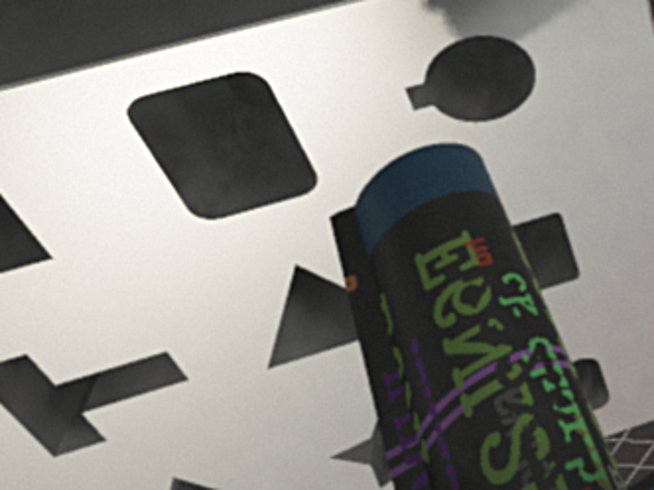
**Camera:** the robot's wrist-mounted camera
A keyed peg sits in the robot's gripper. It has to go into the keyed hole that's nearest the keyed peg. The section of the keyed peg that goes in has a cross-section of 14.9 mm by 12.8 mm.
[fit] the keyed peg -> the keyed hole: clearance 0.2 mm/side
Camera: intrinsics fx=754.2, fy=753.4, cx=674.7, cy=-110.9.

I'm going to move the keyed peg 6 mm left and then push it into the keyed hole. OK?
No. That move goes the wrong way. Tilt the keyed peg's tail end 19° left and 7° towards the camera, pivoting on its tip. Turn it 9° counterclockwise, as seen from its tail end. Move the keyed peg 6 mm right. Then guide it straight in.
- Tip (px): (419, 184)
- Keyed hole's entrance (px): (481, 80)
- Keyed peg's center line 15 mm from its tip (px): (467, 319)
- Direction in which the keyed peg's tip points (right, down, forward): [-0.51, -0.52, 0.68]
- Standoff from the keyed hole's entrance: 16 mm
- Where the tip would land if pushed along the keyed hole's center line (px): (428, 83)
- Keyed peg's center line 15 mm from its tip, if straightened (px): (408, 321)
